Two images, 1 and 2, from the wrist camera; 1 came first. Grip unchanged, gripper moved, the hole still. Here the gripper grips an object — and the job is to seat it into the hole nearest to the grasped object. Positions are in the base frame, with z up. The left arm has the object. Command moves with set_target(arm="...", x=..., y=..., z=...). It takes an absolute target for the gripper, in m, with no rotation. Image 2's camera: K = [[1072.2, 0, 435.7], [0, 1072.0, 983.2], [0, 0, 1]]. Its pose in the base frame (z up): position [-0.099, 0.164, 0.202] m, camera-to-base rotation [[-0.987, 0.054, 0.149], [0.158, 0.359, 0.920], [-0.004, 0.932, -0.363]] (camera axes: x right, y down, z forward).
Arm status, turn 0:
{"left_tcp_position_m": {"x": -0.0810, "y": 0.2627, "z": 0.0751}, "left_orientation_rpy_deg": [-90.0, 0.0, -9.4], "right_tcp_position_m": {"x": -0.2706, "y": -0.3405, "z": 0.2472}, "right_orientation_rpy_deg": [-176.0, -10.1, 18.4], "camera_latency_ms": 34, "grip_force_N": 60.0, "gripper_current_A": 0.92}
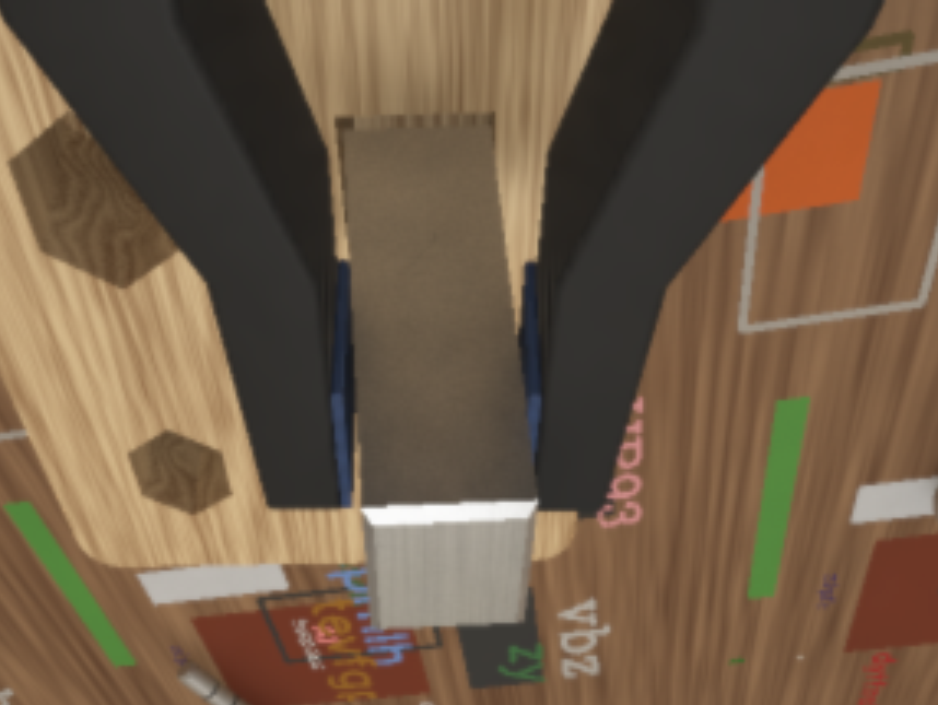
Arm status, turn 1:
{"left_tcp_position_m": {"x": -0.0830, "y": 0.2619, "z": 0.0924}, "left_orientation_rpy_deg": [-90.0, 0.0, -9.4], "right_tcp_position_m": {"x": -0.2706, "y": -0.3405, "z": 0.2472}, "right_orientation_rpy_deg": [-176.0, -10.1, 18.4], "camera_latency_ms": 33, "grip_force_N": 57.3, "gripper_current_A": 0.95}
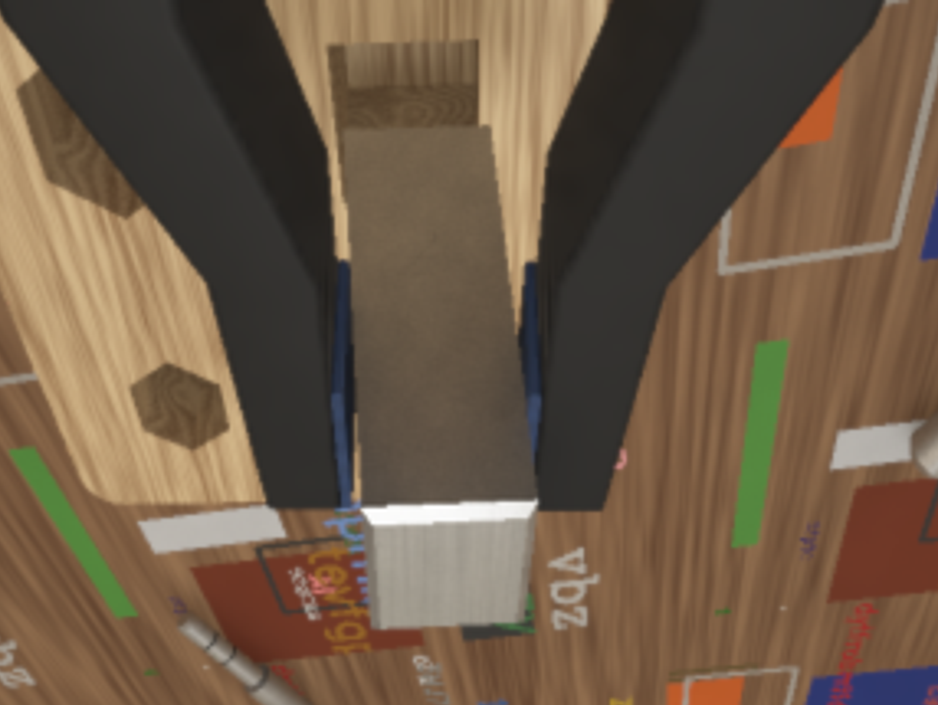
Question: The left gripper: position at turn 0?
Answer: {"x": -0.0810, "y": 0.2627, "z": 0.0751}
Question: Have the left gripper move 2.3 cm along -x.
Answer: set_target(arm="left", x=-0.1060, y=0.2619, z=0.0924)
